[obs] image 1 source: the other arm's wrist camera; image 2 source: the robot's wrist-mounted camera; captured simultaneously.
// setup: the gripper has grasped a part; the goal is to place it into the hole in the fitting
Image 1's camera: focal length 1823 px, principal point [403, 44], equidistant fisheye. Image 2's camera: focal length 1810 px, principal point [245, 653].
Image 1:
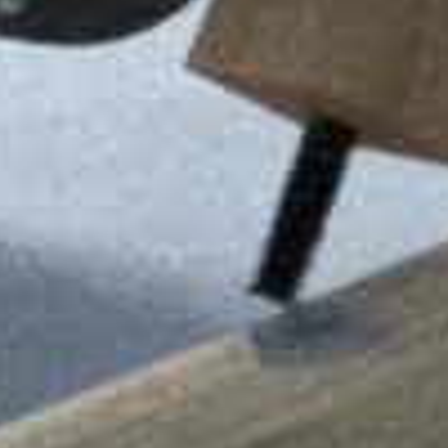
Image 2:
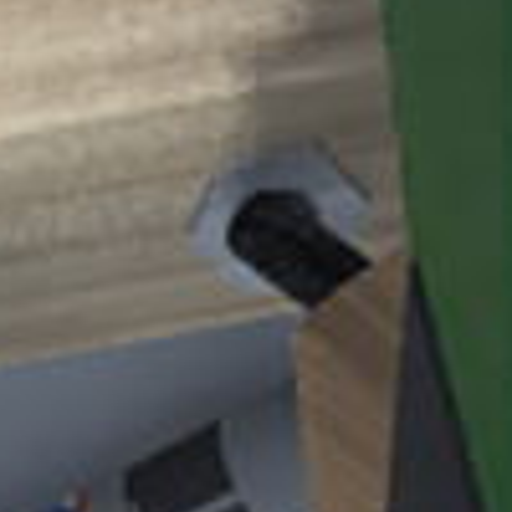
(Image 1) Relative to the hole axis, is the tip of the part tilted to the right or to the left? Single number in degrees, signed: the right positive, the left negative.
-29

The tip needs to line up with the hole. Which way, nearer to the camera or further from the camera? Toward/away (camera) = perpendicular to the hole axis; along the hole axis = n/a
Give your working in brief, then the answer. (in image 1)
Image 1: tip at [271, 300], hole at [315, 325]
Image 2: tip at [251, 221], hole at [281, 225]
Let g be the gap along the axis, d the offset away from image 1's camera, and s the offset to the right in image 1
s ≈ -3.9 mm
In image 1 it looks 3.0 mm out along the axis: 0.95 g + 0.31 d = 3.0
In image 2 it looks -0.8 mm out along the axis: 0.65 g - 0.57 d + 0.5 s = -0.8
Solving: g = 2.8 mm, d = 1.2 mm
So: nearer

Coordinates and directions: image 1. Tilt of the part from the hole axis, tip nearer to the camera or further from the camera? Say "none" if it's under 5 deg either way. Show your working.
If it were straight, the part would be seen about 73° from end-on
It's seen about 92° from end-on
Its tail end leans 92 - 73 = 19° further from the camera, so its tip points nearer to the camera
So: nearer
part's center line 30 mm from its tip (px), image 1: [372, 15]
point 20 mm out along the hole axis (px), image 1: [284, 126]
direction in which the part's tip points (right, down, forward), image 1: [-0.33, 0.93, -0.19]
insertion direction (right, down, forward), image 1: [0.14, 0.98, 0.17]
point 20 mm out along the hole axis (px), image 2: [318, 404]
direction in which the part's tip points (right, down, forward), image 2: [-0.66, -0.60, 0.46]
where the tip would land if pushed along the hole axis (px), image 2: [247, 198]
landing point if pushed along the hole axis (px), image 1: [275, 327]
